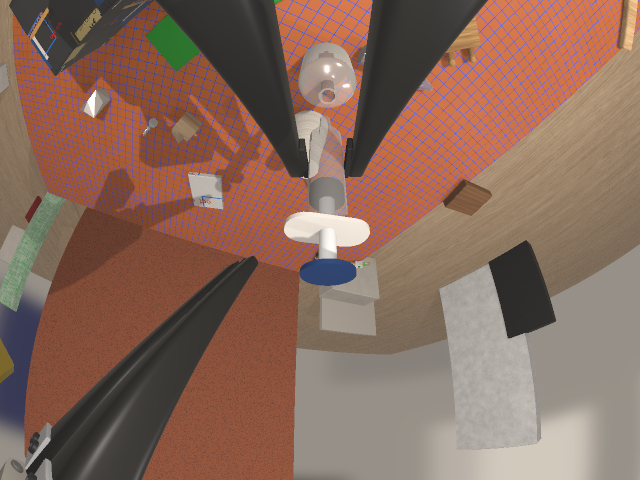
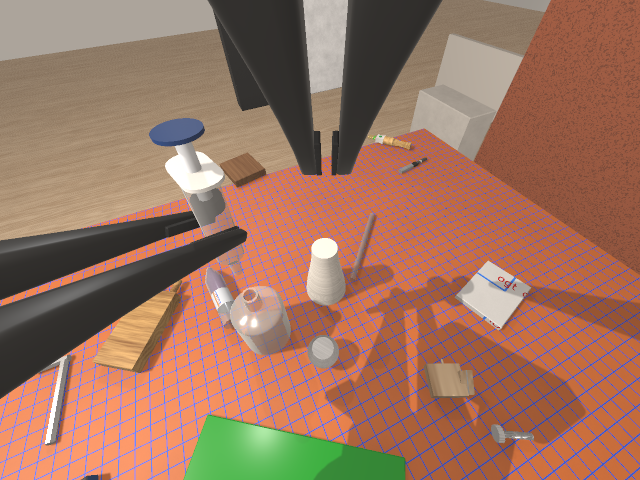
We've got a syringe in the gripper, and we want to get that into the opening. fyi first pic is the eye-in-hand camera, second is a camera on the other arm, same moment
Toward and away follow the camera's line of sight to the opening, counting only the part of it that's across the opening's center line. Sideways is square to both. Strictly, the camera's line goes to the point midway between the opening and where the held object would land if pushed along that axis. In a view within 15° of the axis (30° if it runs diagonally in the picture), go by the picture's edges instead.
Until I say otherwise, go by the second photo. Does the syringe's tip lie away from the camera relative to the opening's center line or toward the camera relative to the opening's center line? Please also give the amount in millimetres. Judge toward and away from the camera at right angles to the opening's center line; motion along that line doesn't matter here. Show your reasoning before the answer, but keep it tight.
The second photo: tip at (237, 272), opening at (249, 295)
The first photo: tip at (325, 119), opening at (327, 96)
Let g be the gap along the axis, d the offset away from the second photo's camera, and s the offset to the right in the second photo
s ≈ 0.1 mm
In the second photo it looks 14.3 mm out along the axis: 0.53 g + 0.85 d = 14.3
In the first photo it looks -1.9 mm across the axis (right is positive): 0.91 d - 0.42 s = -1.9
Solving: g = 30.3 mm, d = -2.0 mm
Answer: Toward, 2.0 mm
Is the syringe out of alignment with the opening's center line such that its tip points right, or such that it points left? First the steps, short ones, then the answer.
Tip at (237, 272)
50 mm back along its center line: (208, 202)
If it were straight, that would be at (204, 206)
The difference has a component of 5.3 px right
At about 2.56 px/mm, that's 5.3 / 2.56 = 2.1 mm
Its rear end leans asin(2.1 / 50) = 2° that way, so its tip points left
Answer: Left
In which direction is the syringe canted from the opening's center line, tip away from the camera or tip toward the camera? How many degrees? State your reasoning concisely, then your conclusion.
If it were straight, the syringe would be seen about 37° from end-on
It's seen about 39° from end-on
Its rear end leans 39 - 37 = 2° away from the camera, so its tip points toward the camera
Answer: Toward, 2°
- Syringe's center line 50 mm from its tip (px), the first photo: (326, 195)
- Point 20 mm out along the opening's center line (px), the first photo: (328, 111)
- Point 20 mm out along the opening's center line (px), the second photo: (241, 278)
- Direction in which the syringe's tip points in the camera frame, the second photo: [0.01, 0.67, 0.74]
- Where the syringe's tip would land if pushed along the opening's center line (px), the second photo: (250, 297)
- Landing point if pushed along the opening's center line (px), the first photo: (324, 95)
